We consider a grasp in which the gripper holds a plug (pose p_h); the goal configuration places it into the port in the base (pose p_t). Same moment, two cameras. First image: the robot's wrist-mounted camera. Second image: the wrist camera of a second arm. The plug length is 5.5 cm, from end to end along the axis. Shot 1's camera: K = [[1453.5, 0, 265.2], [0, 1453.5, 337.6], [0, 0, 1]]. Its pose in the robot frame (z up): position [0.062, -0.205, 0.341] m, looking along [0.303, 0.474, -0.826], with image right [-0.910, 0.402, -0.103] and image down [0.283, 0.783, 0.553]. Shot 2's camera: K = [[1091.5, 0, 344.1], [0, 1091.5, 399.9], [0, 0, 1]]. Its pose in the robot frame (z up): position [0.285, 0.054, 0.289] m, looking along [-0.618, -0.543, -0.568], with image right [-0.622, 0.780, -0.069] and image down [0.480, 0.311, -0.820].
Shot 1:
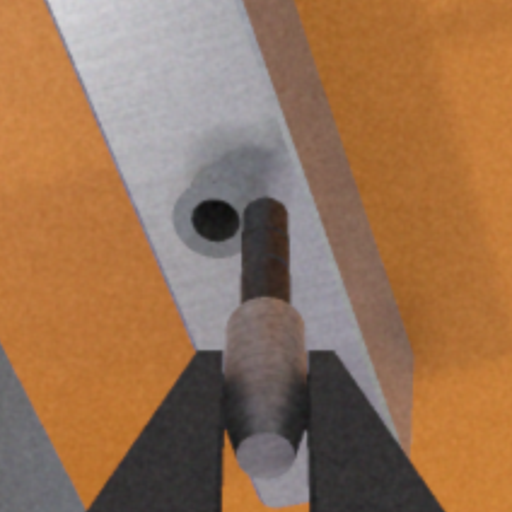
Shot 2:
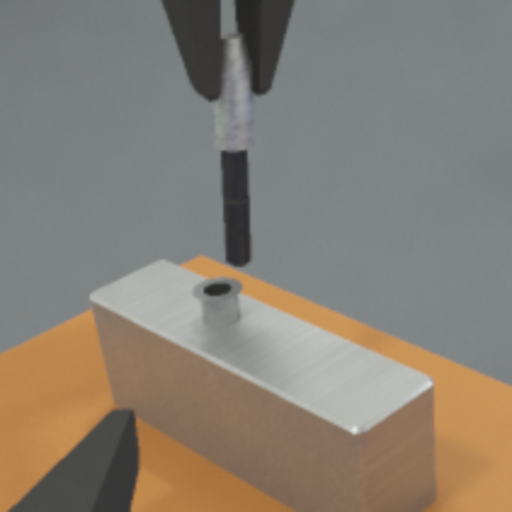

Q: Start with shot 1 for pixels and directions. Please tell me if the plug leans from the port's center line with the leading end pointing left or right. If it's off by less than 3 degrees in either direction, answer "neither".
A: left

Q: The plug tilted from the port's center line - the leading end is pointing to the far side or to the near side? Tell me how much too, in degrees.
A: 2 degrees to the far side

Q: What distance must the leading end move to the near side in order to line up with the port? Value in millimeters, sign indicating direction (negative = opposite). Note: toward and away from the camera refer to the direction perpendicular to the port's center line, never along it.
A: -4.8

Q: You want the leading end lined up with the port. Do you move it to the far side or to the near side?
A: far side

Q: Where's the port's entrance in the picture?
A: (215, 220)

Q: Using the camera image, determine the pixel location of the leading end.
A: (265, 214)

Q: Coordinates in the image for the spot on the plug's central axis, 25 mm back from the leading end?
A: (265, 309)

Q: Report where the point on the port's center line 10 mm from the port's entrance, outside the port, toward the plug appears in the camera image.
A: (205, 256)

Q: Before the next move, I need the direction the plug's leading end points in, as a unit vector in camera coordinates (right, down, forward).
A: [0.00, -0.54, 0.84]

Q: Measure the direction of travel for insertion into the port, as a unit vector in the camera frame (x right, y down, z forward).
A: [0.10, -0.55, 0.83]

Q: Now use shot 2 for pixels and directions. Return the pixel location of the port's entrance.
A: (217, 289)

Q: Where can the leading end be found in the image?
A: (238, 263)

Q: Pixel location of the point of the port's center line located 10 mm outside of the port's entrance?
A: (211, 252)

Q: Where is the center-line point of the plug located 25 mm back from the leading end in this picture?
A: (234, 165)

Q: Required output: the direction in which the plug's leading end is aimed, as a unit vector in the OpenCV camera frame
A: [-0.01, 0.86, 0.52]

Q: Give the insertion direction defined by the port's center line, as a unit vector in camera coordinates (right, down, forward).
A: [0.07, 0.82, 0.57]

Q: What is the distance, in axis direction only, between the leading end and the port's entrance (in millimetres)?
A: 3.5

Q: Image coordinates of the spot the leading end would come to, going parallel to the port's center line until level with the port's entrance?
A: (240, 275)

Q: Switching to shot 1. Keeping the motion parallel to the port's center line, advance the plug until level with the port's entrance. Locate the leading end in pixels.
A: (268, 202)

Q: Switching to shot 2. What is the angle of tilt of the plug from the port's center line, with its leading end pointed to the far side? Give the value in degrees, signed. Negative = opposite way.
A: -3

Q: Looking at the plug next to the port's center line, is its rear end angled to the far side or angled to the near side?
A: far side

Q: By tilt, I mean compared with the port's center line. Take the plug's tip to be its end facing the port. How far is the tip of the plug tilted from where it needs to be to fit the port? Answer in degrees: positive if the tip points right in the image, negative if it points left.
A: -5°
